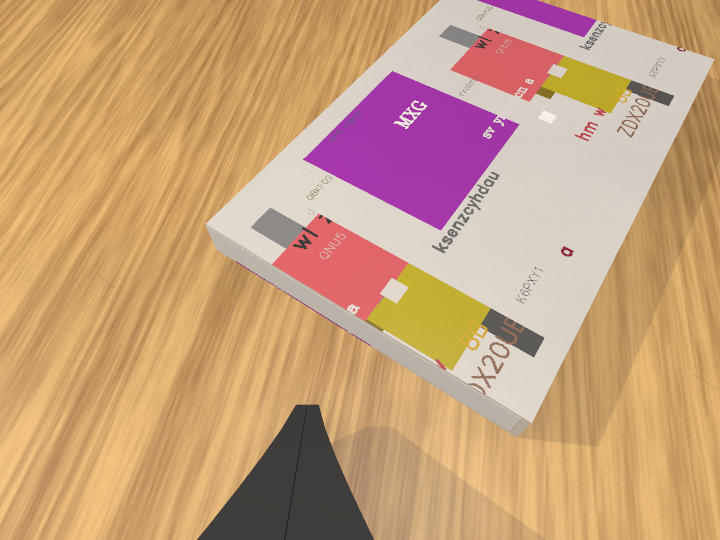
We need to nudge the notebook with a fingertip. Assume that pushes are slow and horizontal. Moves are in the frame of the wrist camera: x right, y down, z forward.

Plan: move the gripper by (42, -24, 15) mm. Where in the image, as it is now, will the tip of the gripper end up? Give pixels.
(485, 304)

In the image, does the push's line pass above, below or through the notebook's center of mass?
Below it

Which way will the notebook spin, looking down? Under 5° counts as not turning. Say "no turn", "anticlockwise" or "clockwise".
anticlockwise
